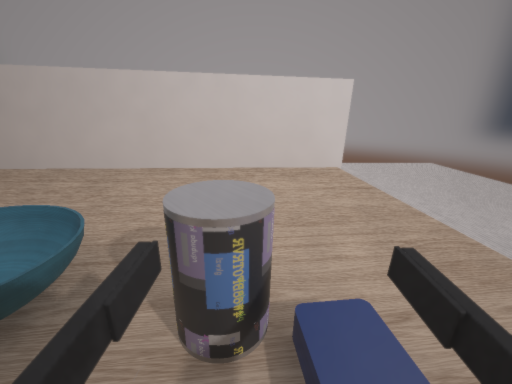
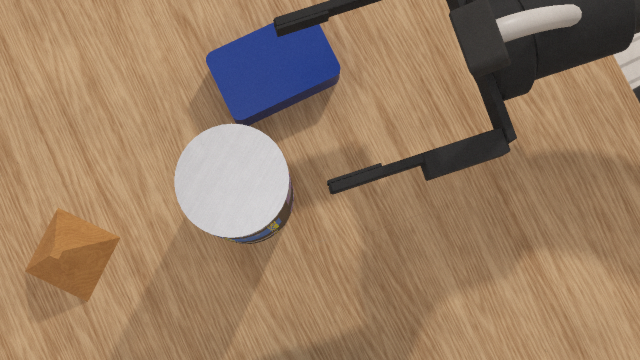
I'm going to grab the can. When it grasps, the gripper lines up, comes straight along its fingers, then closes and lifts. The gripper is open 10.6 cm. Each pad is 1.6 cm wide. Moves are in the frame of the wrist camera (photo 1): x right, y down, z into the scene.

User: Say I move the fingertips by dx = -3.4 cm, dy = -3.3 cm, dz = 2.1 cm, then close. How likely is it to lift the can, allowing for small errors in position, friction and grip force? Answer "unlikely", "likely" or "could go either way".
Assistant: unlikely

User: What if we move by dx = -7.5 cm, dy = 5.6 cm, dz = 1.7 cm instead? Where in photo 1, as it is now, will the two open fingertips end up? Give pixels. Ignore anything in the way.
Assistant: [32, 351] and [232, 356]

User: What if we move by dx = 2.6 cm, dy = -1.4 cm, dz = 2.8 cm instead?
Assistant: [225, 217] and [408, 221]

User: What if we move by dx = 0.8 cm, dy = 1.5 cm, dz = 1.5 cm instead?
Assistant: [186, 275] and [388, 280]

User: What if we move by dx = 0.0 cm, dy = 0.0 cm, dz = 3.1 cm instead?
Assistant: [181, 241] and [360, 245]

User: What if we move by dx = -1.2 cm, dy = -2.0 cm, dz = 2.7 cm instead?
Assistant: [158, 208] and [342, 212]

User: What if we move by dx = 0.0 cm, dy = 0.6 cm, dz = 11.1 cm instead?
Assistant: [208, 230] and [322, 232]

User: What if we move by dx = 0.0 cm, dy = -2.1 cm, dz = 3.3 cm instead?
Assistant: [182, 204] and [359, 209]
